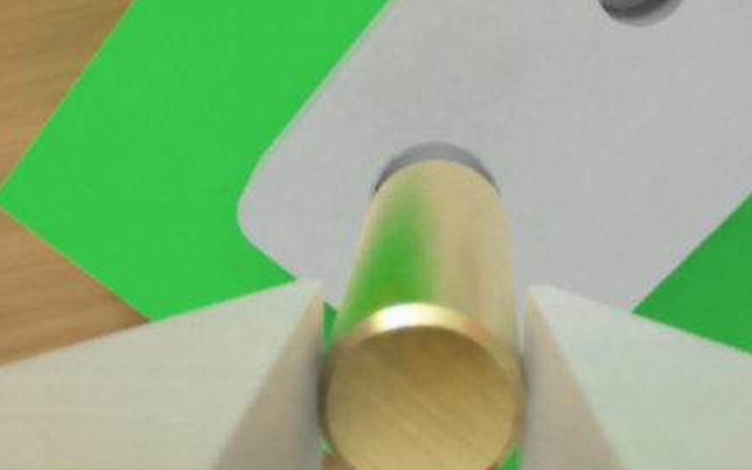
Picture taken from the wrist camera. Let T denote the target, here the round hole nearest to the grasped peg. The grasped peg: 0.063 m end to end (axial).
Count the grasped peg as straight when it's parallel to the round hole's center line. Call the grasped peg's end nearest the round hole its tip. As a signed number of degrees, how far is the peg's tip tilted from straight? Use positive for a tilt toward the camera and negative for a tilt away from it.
-3°
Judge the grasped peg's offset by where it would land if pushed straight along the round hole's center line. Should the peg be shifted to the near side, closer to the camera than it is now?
No
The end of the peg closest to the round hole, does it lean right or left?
It leans right.
